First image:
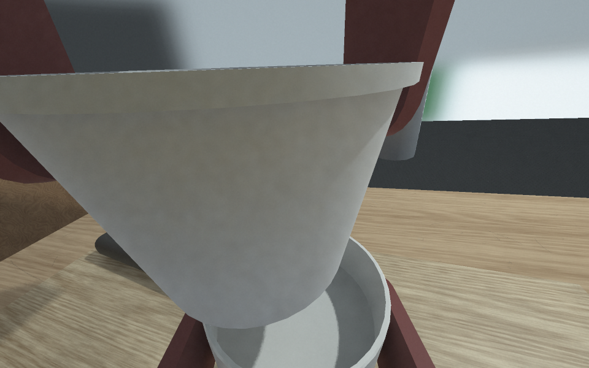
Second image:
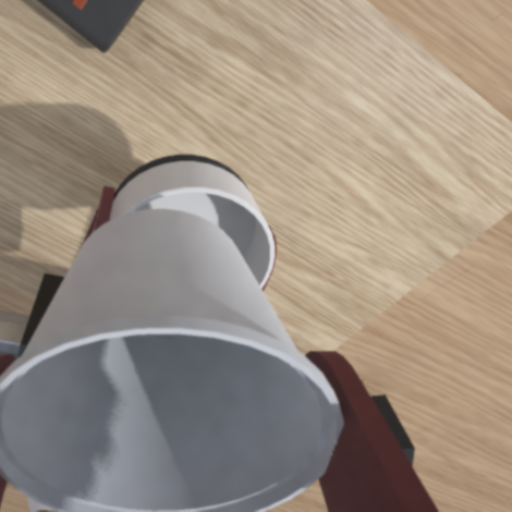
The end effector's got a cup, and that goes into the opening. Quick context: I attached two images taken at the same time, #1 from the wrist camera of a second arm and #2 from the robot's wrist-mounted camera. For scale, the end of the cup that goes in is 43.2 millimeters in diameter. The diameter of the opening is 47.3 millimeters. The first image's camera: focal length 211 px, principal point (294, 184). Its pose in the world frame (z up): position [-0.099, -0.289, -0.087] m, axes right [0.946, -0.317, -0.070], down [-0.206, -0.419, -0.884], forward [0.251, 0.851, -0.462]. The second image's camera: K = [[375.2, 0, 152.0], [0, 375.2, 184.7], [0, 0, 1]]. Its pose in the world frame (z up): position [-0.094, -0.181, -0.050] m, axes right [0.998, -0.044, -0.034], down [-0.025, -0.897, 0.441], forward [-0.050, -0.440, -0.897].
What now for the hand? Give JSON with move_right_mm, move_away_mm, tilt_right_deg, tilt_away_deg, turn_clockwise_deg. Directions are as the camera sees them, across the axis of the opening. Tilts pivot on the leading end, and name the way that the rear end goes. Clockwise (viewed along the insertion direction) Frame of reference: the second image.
{"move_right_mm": 8.5, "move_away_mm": 5.4, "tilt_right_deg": 2, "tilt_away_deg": -1, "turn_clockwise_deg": 0}
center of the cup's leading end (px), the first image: (257, 239)
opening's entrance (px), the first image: (295, 274)
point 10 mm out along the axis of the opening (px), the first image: (295, 248)
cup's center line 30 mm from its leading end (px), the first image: (240, 124)
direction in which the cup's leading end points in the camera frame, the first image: [0.03, 0.87, 0.49]
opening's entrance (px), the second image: (188, 264)
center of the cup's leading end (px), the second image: (158, 280)
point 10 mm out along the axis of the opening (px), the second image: (192, 288)
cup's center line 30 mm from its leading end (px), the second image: (160, 394)
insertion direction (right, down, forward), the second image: [-0.03, -0.46, 0.89]
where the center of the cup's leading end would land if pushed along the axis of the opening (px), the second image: (157, 252)
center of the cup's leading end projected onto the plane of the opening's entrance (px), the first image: (261, 269)
